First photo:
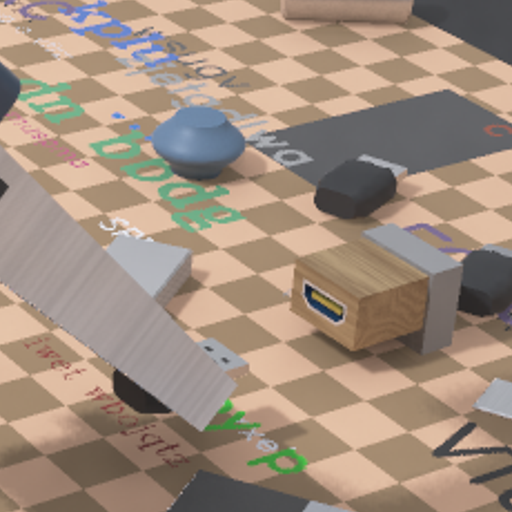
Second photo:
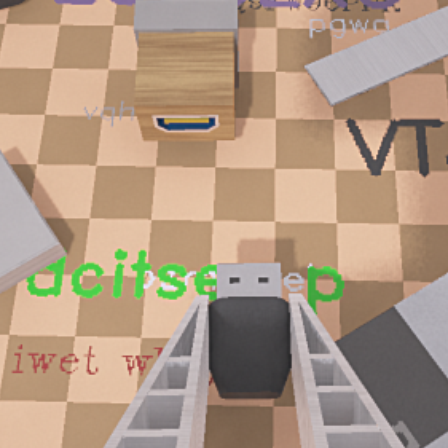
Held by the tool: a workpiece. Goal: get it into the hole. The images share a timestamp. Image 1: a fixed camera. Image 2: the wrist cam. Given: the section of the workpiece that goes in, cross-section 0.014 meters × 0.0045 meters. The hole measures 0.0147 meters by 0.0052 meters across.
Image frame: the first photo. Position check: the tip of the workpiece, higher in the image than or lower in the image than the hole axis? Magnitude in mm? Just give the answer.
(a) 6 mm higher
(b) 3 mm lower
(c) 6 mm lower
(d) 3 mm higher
c
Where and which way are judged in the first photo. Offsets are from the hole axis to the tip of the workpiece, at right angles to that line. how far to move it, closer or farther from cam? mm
farther, 15 mm
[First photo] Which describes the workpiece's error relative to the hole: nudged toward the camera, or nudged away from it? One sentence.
It's nudged toward the camera.
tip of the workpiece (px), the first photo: [230, 358]
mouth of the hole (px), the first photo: [323, 304]
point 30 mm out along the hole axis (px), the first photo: [227, 334]
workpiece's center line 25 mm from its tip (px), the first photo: [143, 386]
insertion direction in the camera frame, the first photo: [0.84, -0.27, 0.47]
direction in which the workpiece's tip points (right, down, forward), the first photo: [0.84, -0.27, 0.47]
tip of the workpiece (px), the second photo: [248, 266]
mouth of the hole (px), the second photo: [186, 123]
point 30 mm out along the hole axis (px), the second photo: [183, 230]
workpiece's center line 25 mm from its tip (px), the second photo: [250, 375]
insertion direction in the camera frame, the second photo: [-0.01, -0.94, 0.35]
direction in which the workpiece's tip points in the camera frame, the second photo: [-0.01, -0.94, 0.35]
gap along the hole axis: 41 mm
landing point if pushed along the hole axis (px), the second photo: [247, 112]
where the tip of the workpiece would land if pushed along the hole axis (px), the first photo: [366, 315]
